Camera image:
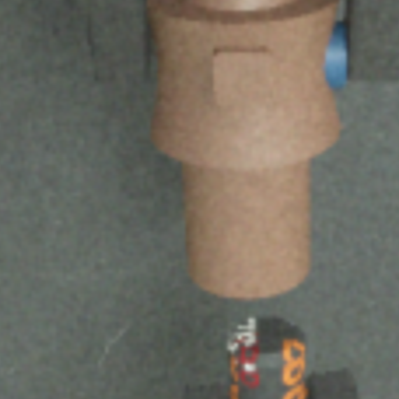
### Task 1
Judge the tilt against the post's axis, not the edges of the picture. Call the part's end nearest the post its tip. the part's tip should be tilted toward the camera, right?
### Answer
no

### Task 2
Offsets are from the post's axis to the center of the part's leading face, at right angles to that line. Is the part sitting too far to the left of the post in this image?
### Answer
Yes

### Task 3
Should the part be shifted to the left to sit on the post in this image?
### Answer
No

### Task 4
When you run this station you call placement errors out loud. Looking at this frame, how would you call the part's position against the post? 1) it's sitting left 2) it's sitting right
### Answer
1
